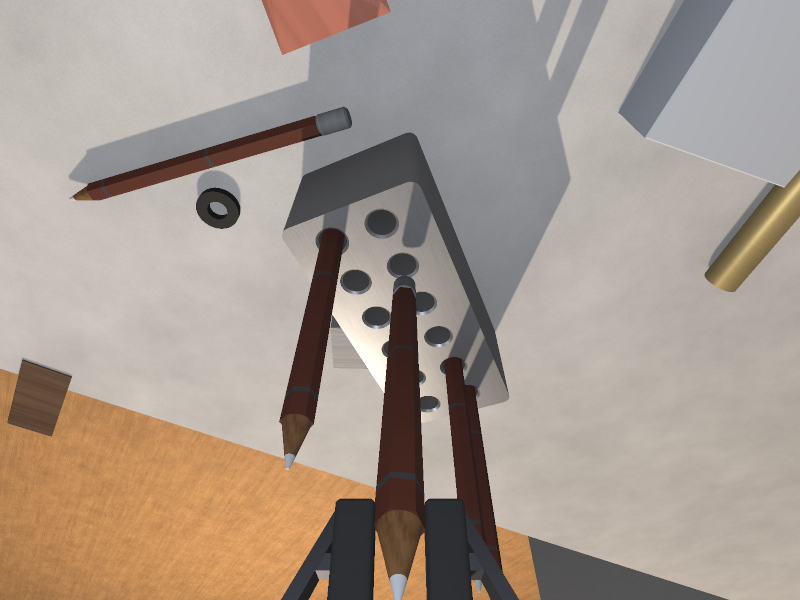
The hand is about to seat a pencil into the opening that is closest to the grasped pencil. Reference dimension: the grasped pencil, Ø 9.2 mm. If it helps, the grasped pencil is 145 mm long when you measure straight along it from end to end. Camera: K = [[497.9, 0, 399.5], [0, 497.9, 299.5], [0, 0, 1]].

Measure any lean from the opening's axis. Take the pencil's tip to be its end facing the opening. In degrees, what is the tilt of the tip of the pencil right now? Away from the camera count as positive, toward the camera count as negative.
+18°

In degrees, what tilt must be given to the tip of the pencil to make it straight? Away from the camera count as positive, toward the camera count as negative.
-18°

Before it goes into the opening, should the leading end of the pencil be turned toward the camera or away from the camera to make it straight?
toward

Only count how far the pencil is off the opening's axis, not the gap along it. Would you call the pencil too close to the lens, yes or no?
No

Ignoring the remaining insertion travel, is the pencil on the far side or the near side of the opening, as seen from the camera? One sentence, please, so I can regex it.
It is on the far side.
